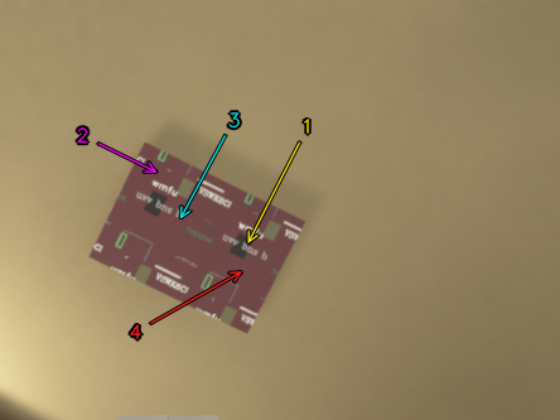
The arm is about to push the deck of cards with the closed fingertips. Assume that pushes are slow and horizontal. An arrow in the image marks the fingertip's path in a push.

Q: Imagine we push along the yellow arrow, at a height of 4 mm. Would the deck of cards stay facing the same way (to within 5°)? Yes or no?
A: No
